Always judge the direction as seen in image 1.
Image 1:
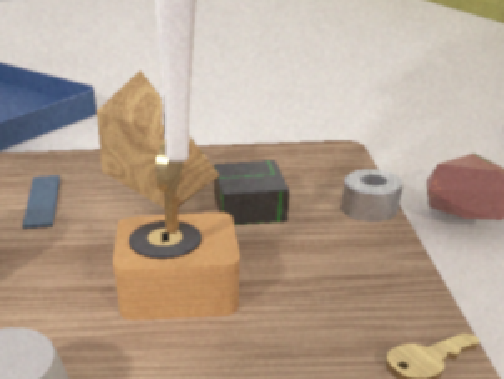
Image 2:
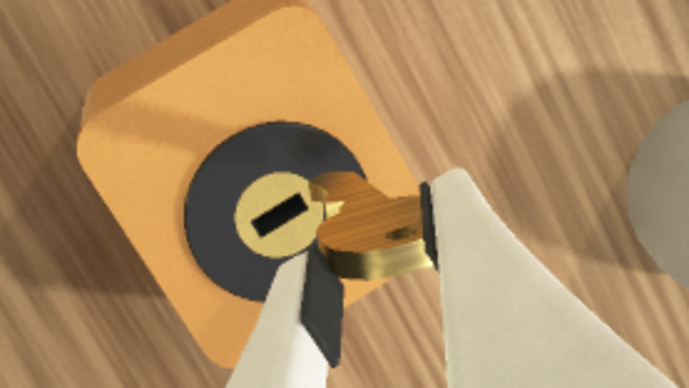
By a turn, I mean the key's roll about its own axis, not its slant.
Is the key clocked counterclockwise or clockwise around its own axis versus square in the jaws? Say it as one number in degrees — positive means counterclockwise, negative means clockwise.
-23
